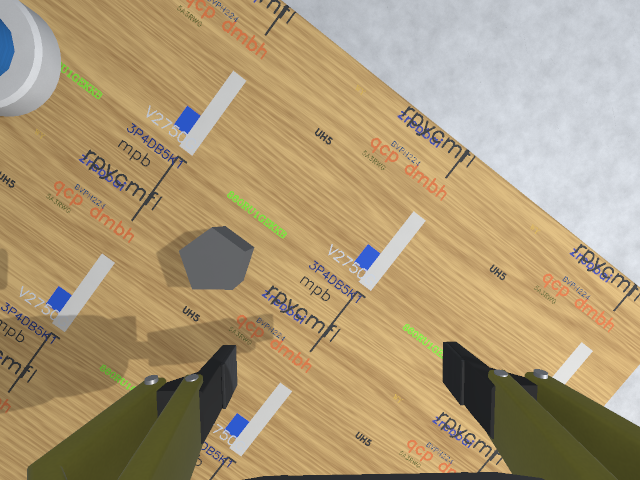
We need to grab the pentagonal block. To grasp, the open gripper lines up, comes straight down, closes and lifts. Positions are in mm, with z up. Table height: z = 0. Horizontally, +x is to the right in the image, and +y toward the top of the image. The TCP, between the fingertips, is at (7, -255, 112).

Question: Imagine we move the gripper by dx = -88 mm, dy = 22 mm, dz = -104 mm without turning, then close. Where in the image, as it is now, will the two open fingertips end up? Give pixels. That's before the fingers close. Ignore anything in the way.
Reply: (163, 279) and (286, 277)

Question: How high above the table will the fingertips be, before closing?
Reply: 8 mm

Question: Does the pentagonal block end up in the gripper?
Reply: Yes.

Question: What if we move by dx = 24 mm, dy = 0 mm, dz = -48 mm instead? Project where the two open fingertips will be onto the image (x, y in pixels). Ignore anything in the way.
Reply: (292, 329) and (449, 327)
